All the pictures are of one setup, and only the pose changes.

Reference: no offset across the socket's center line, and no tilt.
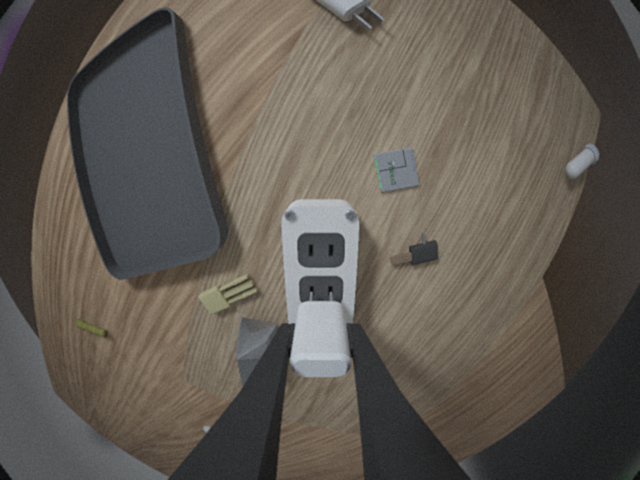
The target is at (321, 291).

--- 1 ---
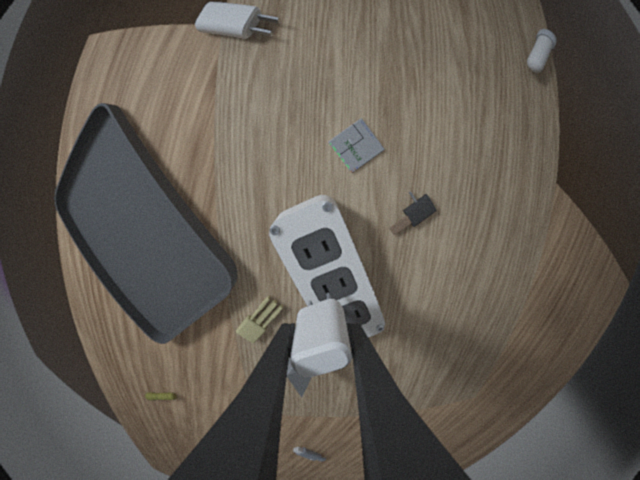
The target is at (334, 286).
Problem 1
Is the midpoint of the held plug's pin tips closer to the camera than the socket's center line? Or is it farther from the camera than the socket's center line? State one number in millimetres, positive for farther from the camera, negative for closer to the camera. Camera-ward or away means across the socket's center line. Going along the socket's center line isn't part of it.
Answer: 5

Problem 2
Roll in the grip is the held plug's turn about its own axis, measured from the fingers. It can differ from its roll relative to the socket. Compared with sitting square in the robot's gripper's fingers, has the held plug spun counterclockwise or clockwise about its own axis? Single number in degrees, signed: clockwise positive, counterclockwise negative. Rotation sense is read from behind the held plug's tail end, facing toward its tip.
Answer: -22.4

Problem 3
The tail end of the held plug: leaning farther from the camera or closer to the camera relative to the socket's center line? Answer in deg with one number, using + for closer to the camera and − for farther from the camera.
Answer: 6.0

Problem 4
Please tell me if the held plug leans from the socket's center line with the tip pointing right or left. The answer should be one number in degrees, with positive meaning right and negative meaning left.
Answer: -0.8

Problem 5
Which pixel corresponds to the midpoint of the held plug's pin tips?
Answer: (320, 300)

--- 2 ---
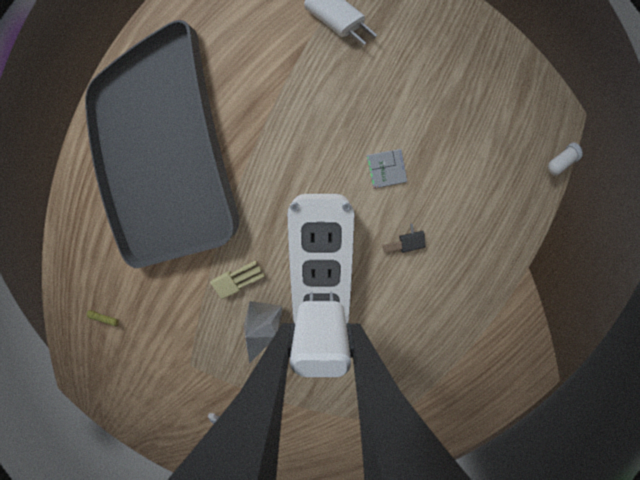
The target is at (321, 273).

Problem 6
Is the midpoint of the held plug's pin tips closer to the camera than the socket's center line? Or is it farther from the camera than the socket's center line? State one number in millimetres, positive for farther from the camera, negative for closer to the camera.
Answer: 0

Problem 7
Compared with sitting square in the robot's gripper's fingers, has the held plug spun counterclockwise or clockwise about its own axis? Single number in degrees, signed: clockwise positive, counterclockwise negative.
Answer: 0.0

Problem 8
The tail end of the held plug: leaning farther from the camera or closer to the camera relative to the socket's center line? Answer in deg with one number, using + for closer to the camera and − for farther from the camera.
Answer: -0.3

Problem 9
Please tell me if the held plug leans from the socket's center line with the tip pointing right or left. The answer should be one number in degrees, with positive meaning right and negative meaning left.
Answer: 0.2

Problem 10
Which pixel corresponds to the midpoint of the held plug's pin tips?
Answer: (321, 295)

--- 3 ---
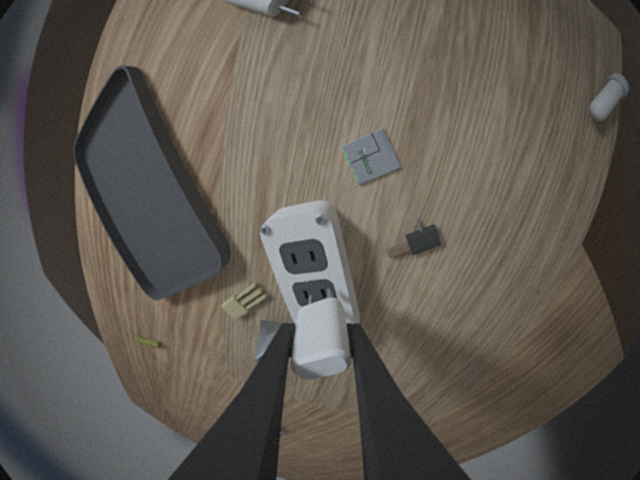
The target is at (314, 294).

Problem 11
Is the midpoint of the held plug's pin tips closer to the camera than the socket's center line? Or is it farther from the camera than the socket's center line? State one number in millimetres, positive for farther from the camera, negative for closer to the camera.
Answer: -6

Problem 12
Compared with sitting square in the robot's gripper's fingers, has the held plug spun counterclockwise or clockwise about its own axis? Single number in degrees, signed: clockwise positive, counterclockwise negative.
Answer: -22.7

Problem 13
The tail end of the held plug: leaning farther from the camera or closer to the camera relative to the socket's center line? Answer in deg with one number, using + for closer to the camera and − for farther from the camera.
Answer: 8.8

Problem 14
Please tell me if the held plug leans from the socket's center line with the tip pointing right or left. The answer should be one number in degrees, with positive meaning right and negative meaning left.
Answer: -7.8

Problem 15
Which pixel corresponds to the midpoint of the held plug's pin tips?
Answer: (321, 295)

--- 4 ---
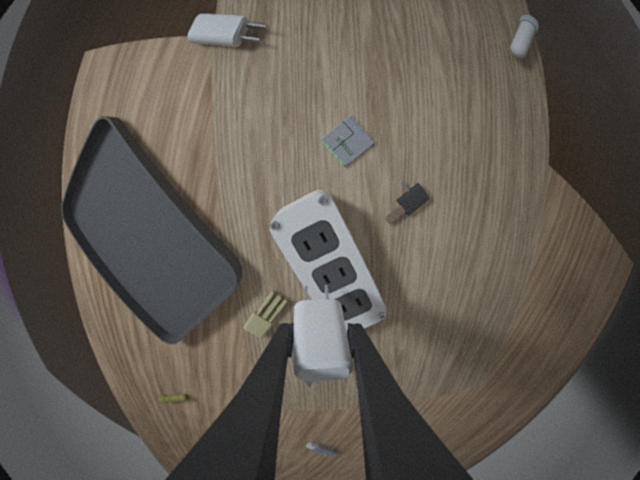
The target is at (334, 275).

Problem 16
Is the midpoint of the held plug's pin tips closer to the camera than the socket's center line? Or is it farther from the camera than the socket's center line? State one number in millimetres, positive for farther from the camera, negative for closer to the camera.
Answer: -2

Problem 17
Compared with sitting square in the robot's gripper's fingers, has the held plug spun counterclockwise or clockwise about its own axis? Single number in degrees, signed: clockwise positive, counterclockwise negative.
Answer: 0.4

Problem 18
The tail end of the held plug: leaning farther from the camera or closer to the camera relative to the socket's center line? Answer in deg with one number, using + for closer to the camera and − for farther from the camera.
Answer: -9.9

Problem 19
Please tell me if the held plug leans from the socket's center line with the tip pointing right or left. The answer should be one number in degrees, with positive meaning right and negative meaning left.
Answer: -3.9

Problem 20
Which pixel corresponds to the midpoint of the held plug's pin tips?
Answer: (316, 288)
